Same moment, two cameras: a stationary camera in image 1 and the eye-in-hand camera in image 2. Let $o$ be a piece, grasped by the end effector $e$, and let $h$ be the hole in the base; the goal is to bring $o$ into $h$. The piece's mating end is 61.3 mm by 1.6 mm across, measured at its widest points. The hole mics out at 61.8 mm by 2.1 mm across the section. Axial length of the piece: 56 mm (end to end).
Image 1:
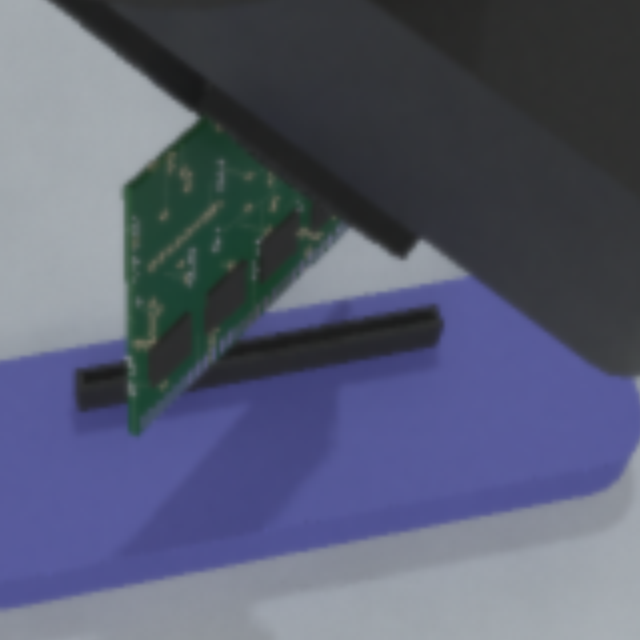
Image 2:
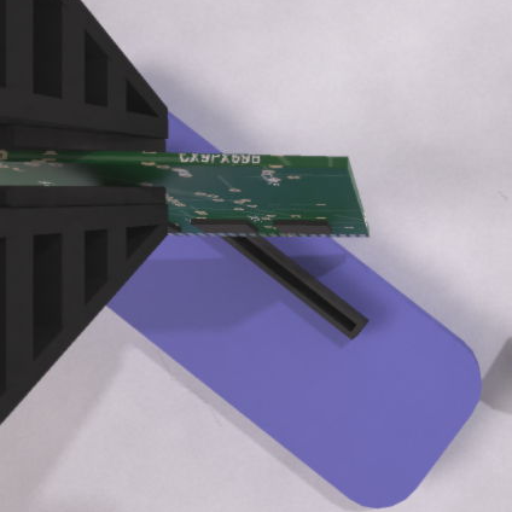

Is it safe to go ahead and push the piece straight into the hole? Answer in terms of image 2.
No. Tilt the piece's rear end 8° down in the image and 4° farther from the camera, pivoting on its leading end. Roll it 38° clockwise, as seen from its rear end. Move the piece 1.4 mm down in the image and 2.4 mm closer to the camera. Then slide it straight in.
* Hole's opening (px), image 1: [260, 346]
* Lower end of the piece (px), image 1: [249, 322]
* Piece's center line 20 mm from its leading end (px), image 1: [253, 239]
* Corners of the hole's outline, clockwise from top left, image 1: [85, 372], [429, 310], [433, 320], [87, 383]
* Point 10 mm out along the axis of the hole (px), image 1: [266, 314]
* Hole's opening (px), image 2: [243, 241]
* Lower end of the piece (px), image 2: [218, 232]
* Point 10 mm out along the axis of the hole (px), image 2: [226, 240]
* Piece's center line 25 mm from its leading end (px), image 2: [176, 207]
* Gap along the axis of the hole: 8.5 mm
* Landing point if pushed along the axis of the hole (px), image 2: [233, 233]
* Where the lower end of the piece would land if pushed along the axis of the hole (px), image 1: [245, 349]
